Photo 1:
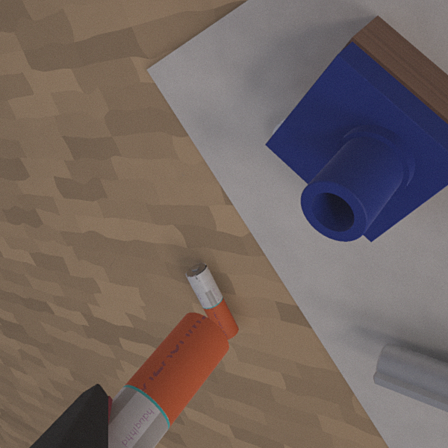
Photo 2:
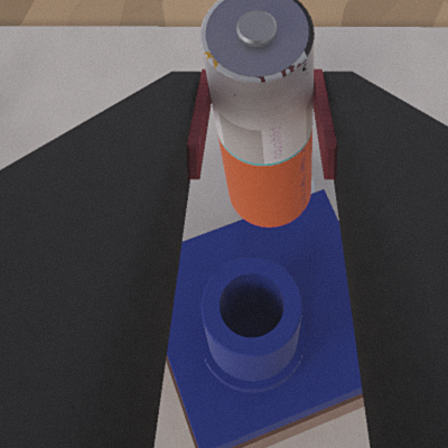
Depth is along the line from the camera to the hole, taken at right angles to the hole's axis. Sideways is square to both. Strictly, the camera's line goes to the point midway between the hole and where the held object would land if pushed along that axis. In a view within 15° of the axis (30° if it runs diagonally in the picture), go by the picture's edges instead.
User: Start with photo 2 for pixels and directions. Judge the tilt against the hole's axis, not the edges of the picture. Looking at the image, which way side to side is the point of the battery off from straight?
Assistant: Right

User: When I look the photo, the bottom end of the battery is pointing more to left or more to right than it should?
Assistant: right

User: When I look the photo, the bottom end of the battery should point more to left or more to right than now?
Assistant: left

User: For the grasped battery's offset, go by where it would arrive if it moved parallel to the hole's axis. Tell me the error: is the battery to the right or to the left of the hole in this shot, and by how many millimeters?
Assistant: To the right, 3.8 millimeters

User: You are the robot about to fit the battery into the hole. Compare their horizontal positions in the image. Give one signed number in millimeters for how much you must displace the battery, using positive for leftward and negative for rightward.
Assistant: +3.8 mm

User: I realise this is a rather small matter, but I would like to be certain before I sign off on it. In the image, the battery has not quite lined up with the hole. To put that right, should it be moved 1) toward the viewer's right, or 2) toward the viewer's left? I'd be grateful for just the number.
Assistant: 2

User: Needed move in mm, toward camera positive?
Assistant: 4.1 mm

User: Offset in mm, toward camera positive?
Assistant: -4.1 mm
